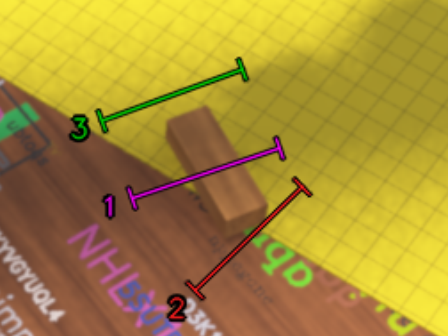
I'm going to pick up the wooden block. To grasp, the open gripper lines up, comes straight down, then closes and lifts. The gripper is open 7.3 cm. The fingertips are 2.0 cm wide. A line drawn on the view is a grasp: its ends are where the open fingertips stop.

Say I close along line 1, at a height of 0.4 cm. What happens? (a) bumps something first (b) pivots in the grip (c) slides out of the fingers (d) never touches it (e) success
e
